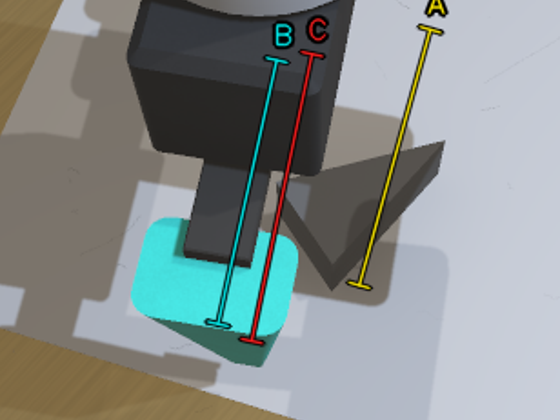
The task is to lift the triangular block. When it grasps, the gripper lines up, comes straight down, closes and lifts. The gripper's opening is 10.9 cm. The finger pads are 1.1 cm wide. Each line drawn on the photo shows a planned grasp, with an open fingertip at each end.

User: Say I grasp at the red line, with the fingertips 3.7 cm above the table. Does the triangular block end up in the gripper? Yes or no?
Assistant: No
